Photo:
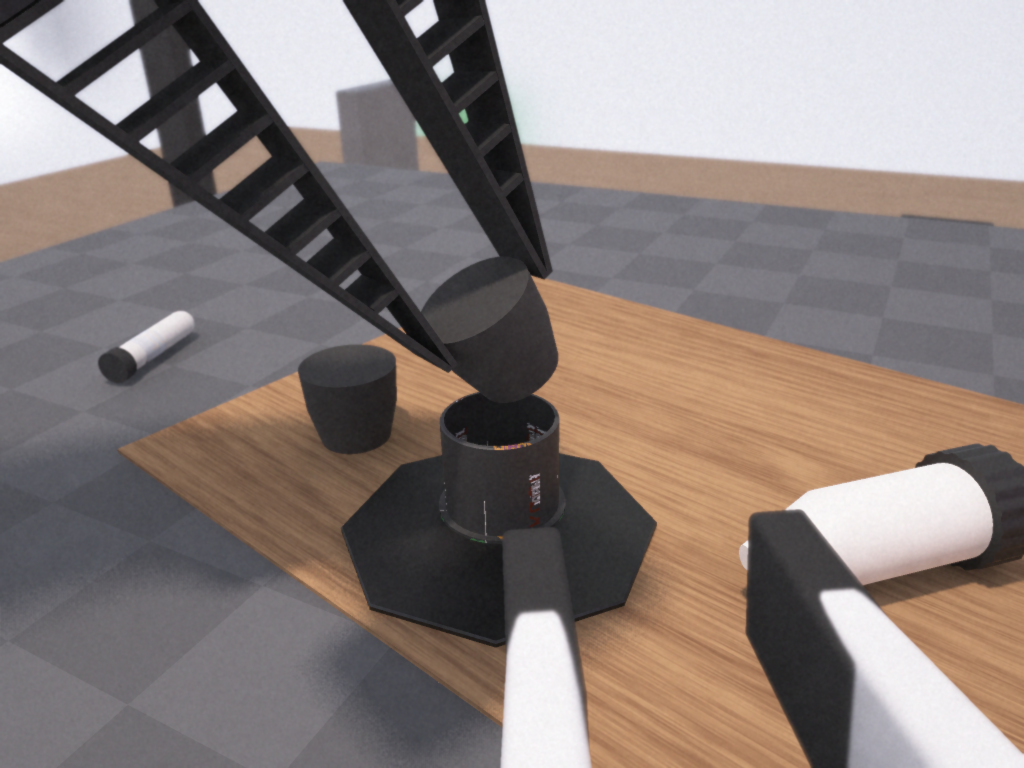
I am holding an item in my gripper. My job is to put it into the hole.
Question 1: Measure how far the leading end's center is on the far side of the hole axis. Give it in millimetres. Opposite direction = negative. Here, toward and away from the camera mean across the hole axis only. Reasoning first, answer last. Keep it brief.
Leading end at [519, 370], hole at [499, 416]
Gap along the axis ≈ 12.4 mm
Pushed straight in, it lands at [520, 408]
Its miss has a component of 7.5 px away from the camera
Scale that way ≈ 1.71 px/mm
Offset = 7.5 / 1.71 = 4.4 mm
=> 4.4
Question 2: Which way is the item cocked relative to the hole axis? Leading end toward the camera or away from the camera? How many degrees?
Away, 14°
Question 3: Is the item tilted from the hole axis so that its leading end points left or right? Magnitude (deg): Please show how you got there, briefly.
Leading end at [519, 370]
20 mm back along its center line: [486, 320]
If it were straight, that would be at [518, 305]
The difference has a component of 31.9 px left
At about 3.68 px/mm, that's 31.9 / 3.68 = 8.7 mm
Its back end leans asin(8.7 / 20) = 26° that way, so its leading end points right
=> Right, 26°
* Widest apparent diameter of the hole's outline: 111 px
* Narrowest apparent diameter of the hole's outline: 55 px
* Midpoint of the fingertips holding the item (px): [483, 313]
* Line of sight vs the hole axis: 60°
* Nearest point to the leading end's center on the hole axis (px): [498, 378]
